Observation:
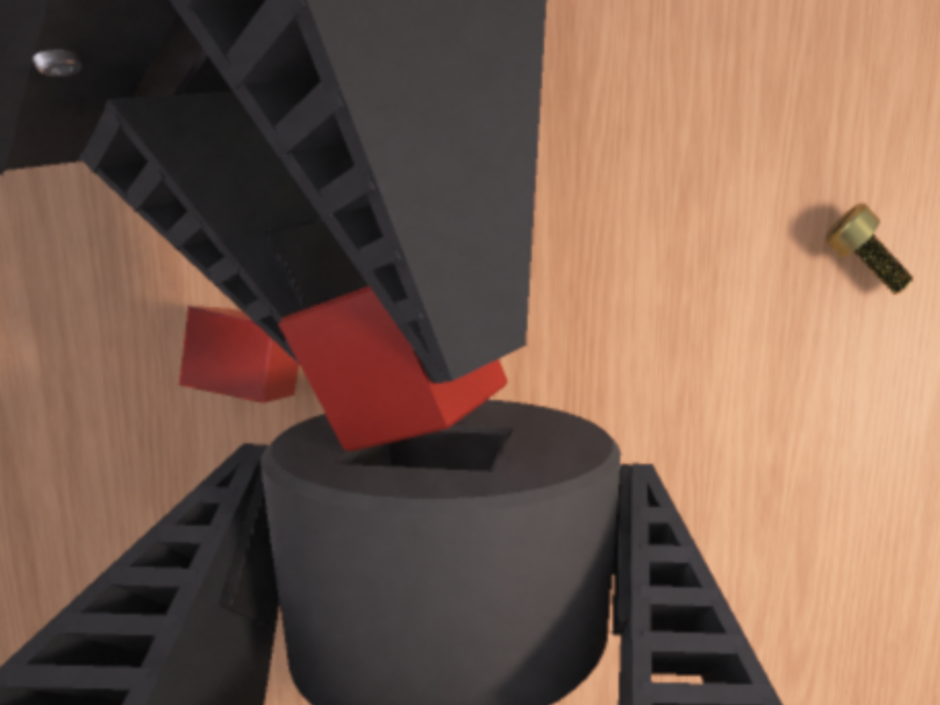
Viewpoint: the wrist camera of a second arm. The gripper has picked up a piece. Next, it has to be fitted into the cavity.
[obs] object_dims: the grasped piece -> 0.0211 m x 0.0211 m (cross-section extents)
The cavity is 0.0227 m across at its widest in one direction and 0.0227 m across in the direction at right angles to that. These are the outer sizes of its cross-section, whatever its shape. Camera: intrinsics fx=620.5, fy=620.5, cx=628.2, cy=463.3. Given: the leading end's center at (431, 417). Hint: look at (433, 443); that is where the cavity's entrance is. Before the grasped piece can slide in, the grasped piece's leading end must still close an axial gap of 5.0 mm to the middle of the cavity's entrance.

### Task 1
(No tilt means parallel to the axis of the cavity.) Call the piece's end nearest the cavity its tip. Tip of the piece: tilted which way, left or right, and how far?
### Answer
21° to the right
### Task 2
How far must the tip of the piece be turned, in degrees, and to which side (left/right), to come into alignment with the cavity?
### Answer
21 degrees, left
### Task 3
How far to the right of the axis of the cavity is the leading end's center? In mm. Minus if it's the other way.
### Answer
0
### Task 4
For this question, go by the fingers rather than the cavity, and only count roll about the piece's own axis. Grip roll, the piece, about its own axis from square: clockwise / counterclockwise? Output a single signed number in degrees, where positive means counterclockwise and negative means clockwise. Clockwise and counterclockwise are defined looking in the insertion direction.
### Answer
+21
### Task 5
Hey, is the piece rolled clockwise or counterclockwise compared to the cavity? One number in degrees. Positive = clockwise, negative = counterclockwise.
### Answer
+20
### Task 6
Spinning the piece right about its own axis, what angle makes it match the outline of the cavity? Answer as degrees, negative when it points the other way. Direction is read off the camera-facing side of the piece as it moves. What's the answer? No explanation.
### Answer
+20
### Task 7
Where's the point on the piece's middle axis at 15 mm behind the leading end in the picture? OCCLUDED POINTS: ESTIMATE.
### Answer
(393, 334)
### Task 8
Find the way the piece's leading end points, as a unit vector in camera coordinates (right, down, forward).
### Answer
[0.31, 0.89, 0.35]
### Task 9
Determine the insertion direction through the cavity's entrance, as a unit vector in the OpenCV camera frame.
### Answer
[-0.07, 0.94, 0.33]
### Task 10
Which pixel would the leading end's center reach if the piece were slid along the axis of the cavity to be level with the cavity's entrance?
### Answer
(432, 444)
